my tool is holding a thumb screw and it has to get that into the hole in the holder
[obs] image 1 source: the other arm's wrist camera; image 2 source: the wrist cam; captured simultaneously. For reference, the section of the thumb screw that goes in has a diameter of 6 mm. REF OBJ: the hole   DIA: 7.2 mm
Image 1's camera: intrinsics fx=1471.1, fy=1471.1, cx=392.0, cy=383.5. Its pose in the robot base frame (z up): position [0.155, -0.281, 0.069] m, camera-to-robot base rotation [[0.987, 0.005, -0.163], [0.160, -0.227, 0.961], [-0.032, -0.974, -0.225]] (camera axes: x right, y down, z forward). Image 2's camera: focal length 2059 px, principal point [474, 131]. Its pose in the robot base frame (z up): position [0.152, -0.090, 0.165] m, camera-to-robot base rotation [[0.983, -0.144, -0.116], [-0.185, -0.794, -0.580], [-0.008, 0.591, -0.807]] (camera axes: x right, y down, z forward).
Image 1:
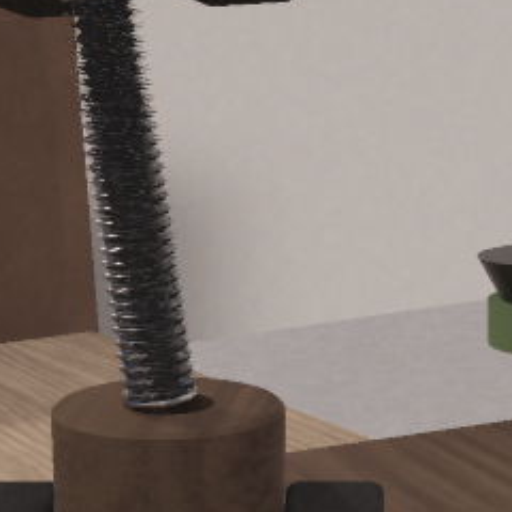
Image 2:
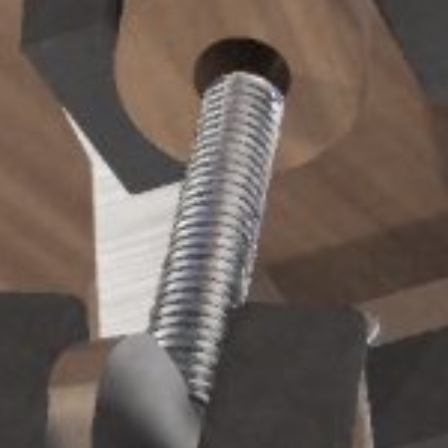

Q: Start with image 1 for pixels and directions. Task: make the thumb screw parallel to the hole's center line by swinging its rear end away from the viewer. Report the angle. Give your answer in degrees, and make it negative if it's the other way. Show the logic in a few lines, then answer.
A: If it were straight, the thumb screw would be seen about 76° from end-on
It's seen about 75° from end-on
Its rear end leans 76 - 75 = 1° toward the viewer, so its leading end points away from the viewer
=> +1
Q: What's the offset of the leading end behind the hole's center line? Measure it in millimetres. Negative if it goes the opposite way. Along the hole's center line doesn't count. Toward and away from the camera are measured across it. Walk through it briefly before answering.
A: Image 1: leading end at [161, 398], hole at [169, 403]
Image 2: leading end at [244, 101], hole at [241, 77]
Let g be the gap along the axis, d the offset away from image 1's camera, and s the offset to the right in image 1
s ≈ -0.6 mm
In image 1 it looks 0.4 mm out along the axis: 0.97 g + 0.25 d = 0.4
In image 2 it looks 1.7 mm out along the axis: 0.57 g - 0.66 d - 0.49 s = 1.7
Solving: g = 0.8 mm, d = -1.5 mm
=> -1.5
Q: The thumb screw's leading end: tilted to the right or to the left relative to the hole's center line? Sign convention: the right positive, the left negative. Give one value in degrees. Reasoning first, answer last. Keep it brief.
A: Leading end at [161, 398]
30 mm back along its center line: [102, 8]
If it were straight, that would be at [152, 6]
The difference has a component of 50.4 px to the left
At about 13.78 px/mm, that's 50.4 / 13.78 = 3.7 mm
Its rear end leans asin(3.7 / 30) = 7° that way, so its leading end points to the right
=> +7
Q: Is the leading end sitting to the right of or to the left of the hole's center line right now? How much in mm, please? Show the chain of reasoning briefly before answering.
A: Leading end at [161, 398], hole at [169, 403]
Gap along the axis ≈ 0.7 mm
Pushed straight in, it lands at [161, 407]
Its miss has a component of 7.9 px to the left
Scale that way ≈ 12.72 px/mm
Offset = 7.9 / 12.72 = 0.6 mm
=> 0.6 mm left
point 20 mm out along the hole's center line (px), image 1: [164, 151]
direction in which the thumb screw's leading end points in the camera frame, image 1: [0.10, 0.96, 0.27]
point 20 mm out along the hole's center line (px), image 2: [226, 251]
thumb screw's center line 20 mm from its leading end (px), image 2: [201, 293]
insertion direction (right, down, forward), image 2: [-0.04, -0.59, 0.81]
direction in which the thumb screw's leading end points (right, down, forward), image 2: [0.06, -0.64, 0.76]
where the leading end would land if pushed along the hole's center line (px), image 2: [245, 95]
